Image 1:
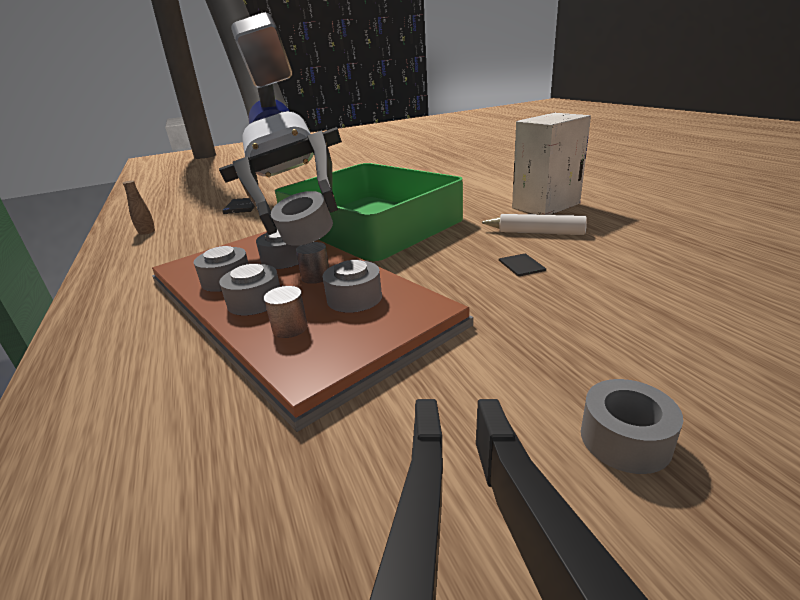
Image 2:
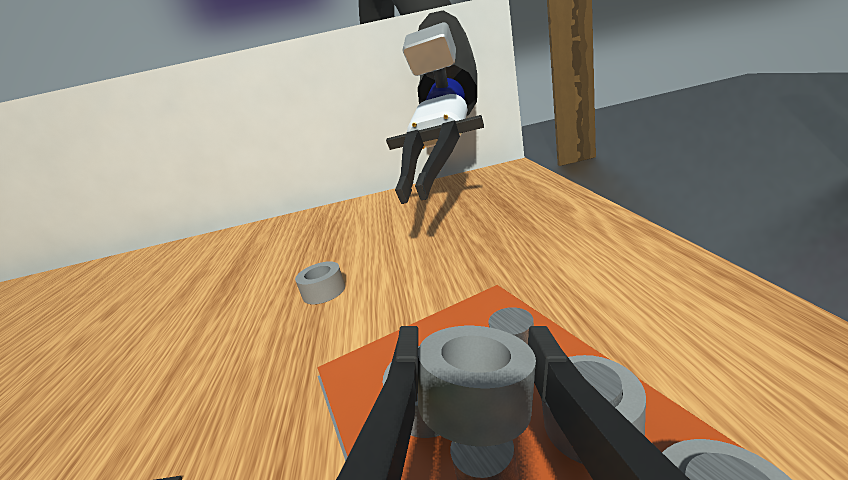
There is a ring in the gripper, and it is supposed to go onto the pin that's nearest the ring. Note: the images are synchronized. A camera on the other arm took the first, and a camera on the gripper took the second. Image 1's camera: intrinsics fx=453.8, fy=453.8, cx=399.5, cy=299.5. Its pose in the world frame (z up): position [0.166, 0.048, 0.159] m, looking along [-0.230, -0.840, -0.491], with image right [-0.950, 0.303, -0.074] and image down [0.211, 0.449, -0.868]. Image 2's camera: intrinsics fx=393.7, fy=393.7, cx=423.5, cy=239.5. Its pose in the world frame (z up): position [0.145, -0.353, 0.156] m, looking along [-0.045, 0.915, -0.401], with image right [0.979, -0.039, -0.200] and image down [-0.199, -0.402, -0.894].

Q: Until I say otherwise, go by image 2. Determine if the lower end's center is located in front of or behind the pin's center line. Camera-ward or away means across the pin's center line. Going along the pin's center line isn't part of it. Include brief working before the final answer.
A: Image 2: lower end at (473, 404), pin at (481, 447)
Image 1: lower end at (307, 229), pin at (310, 247)
Let g be the gap along the axis, d the offset away from image 2's camera, and s the offset to the right in image 2
s ≈ 0.3 mm
In image 2 it looks 12.5 mm out along the axis: 0.61 g + 0.79 d = 12.5
In image 1 it looks 12.5 mm out along the axis: 0.93 g - 0.37 d - 0.03 s = 12.5
Solving: g = 15.1 mm, d = 4.2 mm
So: behind
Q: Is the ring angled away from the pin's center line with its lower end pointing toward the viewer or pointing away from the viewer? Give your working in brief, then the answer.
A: If it were straight, the ring would be seen about 43° from end-on
It's seen about 53° from end-on
Its tail end leans 53 - 43 = 10° away from the viewer, so its lower end points toward the viewer
So: toward
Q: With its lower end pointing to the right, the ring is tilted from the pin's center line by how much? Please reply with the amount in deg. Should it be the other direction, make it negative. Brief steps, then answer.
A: Lower end at (473, 404)
10 mm back along its center line: (474, 378)
If it were straight, that would be at (469, 382)
The difference has a component of 6.4 px to the right
At about 3.12 px/mm, that's 6.4 / 3.12 = 2.1 mm
Its tail end leans asin(2.1 / 10) = 12° that way, so its lower end points to the left
So: -12
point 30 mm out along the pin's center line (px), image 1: (303, 207)
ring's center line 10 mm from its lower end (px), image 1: (302, 217)
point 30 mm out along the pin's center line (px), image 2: (467, 379)
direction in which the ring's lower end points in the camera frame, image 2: [0.00, 0.97, 0.25]
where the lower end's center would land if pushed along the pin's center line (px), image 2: (480, 436)
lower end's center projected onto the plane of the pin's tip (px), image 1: (311, 250)
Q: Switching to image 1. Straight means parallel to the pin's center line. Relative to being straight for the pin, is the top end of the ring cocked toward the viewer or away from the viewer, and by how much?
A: Toward the viewer, 10°
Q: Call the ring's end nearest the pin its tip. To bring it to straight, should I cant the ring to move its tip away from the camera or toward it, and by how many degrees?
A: Tip toward the camera, 10°
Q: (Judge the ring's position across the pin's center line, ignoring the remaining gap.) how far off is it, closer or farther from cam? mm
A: closer, 4.1 mm
